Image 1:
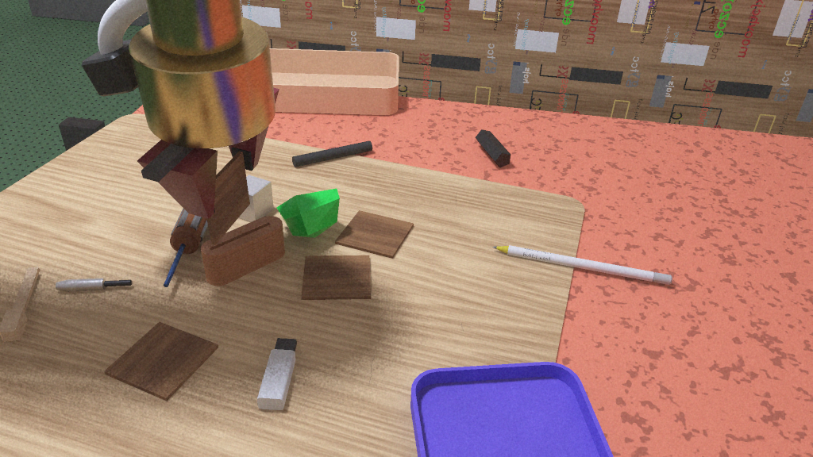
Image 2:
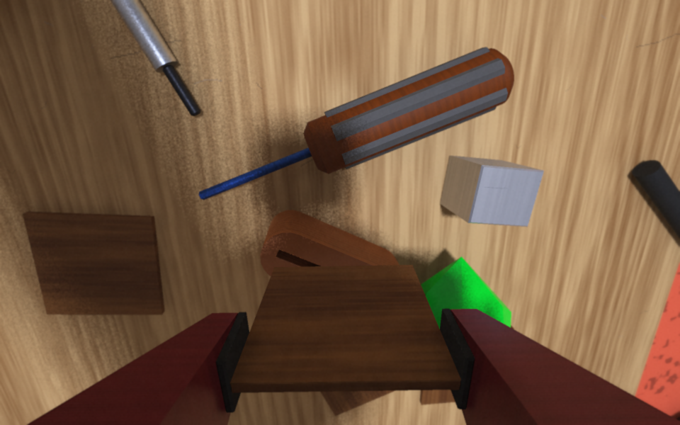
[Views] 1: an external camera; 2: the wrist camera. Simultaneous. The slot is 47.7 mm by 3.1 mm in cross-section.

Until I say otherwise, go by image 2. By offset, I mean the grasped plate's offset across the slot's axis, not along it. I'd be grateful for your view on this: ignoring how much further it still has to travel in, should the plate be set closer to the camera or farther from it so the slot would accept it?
farther
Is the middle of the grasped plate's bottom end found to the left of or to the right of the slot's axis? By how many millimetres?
2.8 mm right
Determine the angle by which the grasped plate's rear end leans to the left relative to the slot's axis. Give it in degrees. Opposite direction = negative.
6
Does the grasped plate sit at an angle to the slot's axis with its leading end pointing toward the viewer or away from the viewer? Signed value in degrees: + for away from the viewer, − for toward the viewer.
-2
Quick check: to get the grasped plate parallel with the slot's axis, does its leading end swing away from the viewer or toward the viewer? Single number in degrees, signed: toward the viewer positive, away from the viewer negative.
-2
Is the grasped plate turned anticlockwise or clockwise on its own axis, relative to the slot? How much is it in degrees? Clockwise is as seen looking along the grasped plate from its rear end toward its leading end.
28 degrees anticlockwise
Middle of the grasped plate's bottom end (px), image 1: (231, 223)
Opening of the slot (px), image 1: (240, 235)
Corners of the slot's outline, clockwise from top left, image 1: (208, 248), (267, 222), (270, 224), (211, 250)
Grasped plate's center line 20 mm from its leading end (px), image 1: (227, 201)
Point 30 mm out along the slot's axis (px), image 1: (235, 200)
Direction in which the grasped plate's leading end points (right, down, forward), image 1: [-0.05, 0.75, 0.66]
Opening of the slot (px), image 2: (336, 276)
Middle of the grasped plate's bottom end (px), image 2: (343, 269)
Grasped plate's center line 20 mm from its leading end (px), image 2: (343, 305)
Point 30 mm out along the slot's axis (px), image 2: (346, 329)
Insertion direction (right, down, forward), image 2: [-0.10, -0.30, 0.95]
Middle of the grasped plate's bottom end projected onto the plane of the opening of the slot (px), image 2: (341, 259)
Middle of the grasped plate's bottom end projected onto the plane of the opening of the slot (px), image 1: (232, 232)
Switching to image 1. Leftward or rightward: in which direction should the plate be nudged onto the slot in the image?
Rightward
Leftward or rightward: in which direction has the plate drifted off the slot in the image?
Leftward
